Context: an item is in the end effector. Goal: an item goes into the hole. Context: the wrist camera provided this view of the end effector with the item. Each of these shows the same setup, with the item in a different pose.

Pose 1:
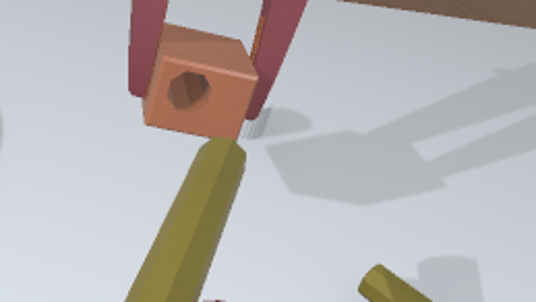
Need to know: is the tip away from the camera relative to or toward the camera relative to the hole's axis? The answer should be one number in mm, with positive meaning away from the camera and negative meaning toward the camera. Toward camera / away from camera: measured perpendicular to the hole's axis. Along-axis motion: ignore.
-1
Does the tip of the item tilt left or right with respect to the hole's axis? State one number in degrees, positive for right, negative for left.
19
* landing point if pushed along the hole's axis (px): (201, 85)
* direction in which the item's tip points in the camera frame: [0.27, -0.50, 0.82]

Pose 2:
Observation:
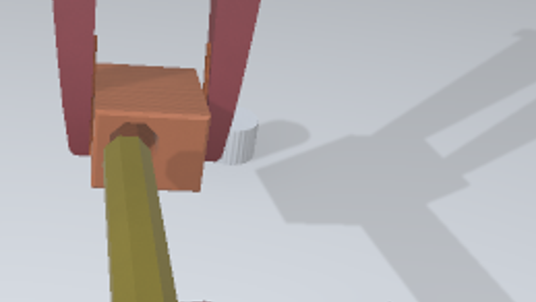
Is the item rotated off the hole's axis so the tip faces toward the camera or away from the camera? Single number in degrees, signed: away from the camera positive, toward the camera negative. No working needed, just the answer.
0
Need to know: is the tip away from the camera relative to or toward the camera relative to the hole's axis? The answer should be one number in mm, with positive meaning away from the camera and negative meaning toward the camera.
-2
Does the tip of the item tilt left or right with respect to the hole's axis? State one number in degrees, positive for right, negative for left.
-1
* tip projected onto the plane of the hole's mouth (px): (125, 140)
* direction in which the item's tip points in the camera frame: [-0.09, -0.51, 0.85]

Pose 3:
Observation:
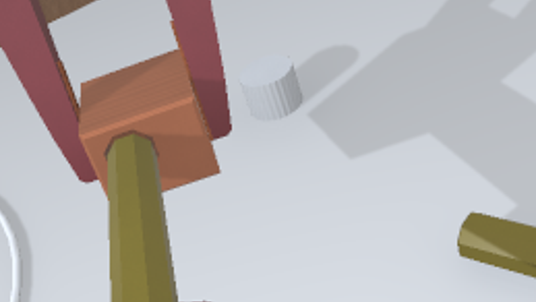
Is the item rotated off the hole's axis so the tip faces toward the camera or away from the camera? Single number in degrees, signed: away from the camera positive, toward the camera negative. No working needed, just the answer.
0
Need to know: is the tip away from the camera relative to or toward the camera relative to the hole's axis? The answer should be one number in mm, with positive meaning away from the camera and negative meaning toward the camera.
0
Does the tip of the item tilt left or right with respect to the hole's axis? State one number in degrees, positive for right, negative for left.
0
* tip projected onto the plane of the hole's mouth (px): (131, 154)
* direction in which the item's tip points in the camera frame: [-0.07, -0.52, 0.85]

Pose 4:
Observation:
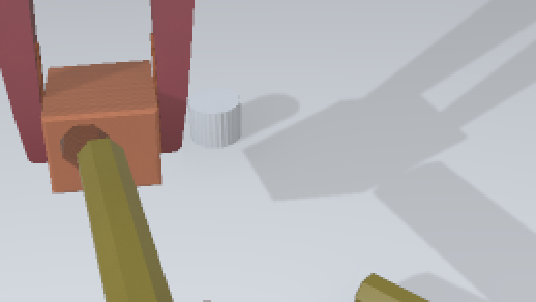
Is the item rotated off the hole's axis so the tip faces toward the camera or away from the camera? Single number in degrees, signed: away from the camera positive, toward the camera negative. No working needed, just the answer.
1
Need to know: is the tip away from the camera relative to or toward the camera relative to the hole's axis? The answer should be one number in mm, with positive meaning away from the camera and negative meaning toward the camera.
-3
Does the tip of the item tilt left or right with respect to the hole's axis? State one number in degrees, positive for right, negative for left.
-7
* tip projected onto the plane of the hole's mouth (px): (100, 140)
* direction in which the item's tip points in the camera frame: [-0.19, -0.50, 0.84]

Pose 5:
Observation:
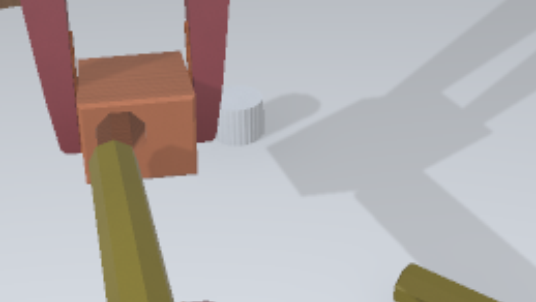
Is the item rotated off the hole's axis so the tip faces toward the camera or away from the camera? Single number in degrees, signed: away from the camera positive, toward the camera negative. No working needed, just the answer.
0
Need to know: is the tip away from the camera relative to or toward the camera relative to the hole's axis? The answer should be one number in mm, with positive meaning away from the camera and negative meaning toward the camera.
5
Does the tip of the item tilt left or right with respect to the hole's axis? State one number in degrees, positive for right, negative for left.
-3
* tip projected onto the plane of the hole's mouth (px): (112, 148)
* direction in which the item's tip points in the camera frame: [-0.14, -0.49, 0.86]

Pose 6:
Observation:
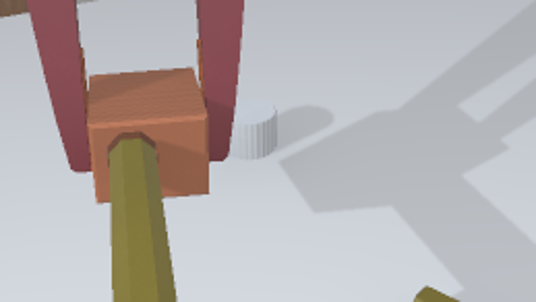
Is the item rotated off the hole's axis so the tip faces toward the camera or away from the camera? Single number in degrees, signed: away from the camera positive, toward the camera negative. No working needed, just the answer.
0
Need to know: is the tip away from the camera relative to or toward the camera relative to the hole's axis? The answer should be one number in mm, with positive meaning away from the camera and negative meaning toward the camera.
0
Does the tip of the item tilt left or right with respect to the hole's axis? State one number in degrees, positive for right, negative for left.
0
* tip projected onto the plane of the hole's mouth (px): (132, 155)
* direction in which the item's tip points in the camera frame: [-0.07, -0.50, 0.86]

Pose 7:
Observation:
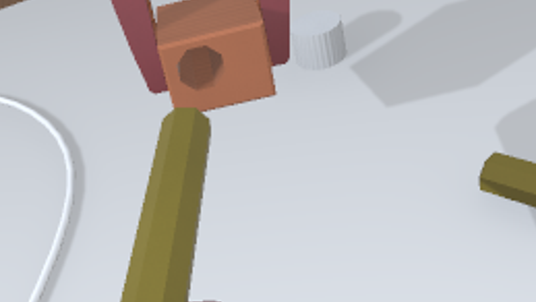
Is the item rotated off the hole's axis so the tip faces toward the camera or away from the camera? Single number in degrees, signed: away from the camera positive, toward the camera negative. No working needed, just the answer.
-5
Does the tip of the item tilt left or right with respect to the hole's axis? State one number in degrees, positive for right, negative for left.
9
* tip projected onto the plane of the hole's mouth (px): (181, 69)
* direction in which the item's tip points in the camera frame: [0.13, -0.63, 0.76]

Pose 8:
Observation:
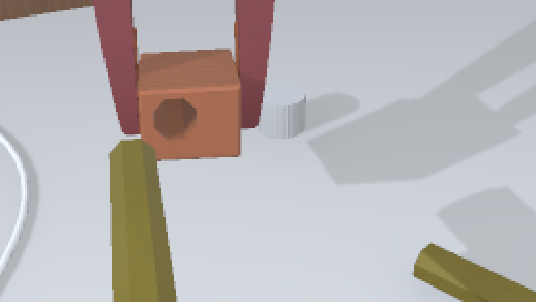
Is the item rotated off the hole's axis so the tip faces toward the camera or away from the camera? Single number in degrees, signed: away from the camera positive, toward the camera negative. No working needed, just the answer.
-1
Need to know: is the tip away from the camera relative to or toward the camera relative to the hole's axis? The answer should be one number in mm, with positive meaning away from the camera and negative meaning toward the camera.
-6
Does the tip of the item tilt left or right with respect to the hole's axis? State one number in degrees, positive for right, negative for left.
-4
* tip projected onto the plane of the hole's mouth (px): (135, 105)
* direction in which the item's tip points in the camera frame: [-0.07, -0.50, 0.86]
